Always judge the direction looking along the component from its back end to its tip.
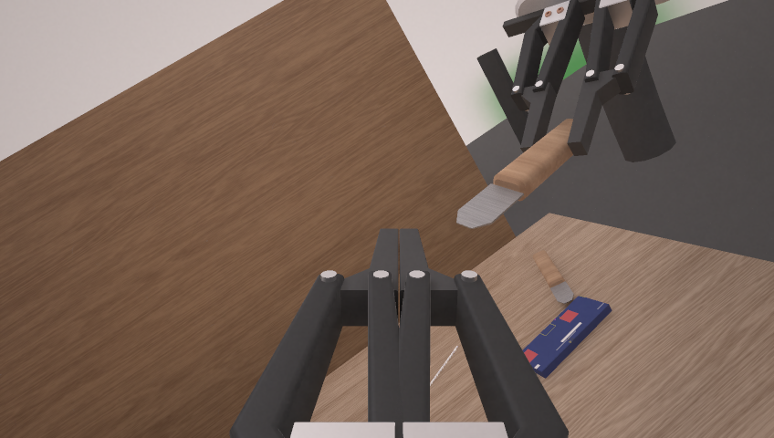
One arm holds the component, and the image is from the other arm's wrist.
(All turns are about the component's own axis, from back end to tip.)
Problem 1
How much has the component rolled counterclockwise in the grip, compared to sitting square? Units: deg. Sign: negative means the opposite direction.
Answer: 16
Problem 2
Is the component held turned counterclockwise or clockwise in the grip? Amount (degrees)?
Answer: 16 deg counterclockwise
